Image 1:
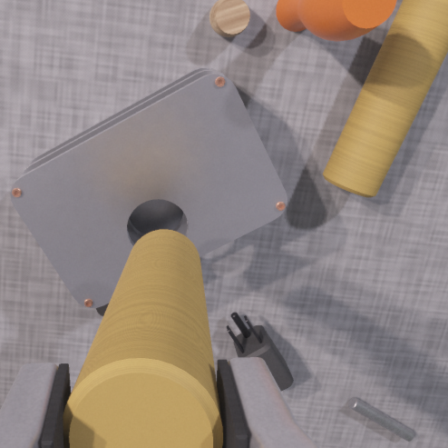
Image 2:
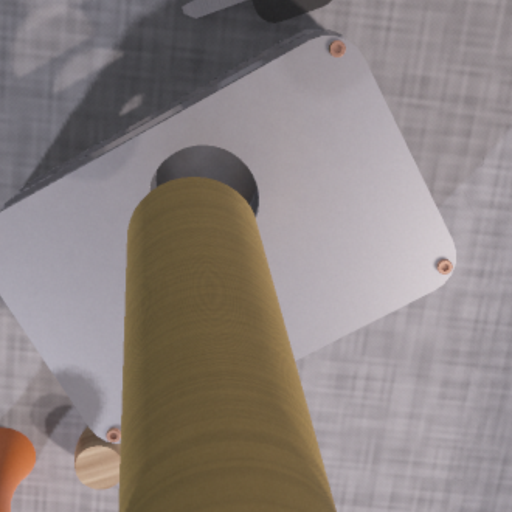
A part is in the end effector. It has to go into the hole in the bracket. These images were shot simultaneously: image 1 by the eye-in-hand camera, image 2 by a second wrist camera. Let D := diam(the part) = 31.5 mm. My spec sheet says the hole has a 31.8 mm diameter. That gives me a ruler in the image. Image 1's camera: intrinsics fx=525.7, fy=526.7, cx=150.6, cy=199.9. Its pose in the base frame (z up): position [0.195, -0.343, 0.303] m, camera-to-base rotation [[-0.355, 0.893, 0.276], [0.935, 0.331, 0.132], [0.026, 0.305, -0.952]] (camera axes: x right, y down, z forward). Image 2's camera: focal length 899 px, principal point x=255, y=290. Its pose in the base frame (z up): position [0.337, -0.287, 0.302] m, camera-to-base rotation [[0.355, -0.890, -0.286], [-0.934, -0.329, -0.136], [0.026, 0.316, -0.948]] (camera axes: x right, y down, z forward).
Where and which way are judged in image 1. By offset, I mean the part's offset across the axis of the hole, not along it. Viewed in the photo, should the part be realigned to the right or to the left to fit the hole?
Left
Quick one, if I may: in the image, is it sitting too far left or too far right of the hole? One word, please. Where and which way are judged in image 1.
right
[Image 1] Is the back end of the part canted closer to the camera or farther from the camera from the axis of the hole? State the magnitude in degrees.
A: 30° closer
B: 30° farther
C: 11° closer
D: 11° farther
C
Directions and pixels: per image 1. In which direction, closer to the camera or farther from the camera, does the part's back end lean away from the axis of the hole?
closer
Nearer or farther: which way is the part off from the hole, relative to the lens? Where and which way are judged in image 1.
Farther
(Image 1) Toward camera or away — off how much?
1.0 mm away from the camera.
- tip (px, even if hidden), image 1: x=164, y=263
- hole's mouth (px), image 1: x=157, y=228
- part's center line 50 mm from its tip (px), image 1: x=159, y=300
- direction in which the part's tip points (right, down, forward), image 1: [0.06, -0.13, 0.99]
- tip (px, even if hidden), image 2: x=192, y=235
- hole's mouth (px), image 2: x=203, y=200
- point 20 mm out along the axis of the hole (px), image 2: x=201, y=217
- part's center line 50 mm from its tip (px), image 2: x=205, y=343
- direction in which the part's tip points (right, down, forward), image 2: [-0.11, -0.47, 0.87]
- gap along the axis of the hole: 41.2 mm
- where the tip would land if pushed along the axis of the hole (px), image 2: x=198, y=197
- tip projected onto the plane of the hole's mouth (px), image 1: x=160, y=230
